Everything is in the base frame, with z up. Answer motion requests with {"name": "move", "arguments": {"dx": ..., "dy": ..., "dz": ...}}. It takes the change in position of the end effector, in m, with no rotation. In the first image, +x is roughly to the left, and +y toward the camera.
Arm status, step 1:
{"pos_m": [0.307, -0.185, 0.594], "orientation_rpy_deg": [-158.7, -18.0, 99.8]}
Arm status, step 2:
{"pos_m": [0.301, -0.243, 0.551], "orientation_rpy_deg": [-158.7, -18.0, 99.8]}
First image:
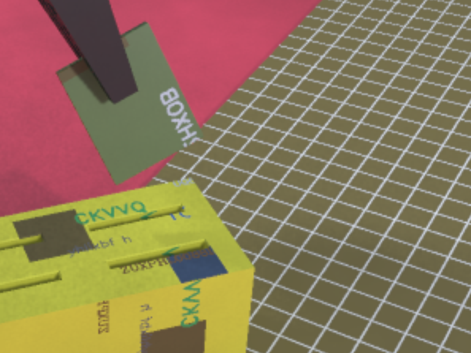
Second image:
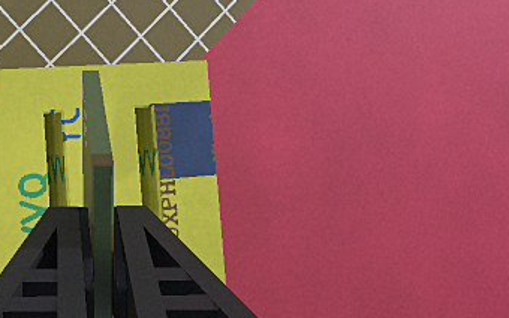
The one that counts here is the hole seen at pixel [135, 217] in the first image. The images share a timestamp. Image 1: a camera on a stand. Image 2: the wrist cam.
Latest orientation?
[-158.7, -18.0, 99.8]
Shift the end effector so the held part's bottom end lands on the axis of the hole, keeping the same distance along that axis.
{"name": "move", "arguments": {"dx": 0.006, "dy": 0.002, "dz": 0.000}}
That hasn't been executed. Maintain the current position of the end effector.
{"name": "move", "arguments": {"dx": 0.000, "dy": 0.000, "dz": 0.000}}
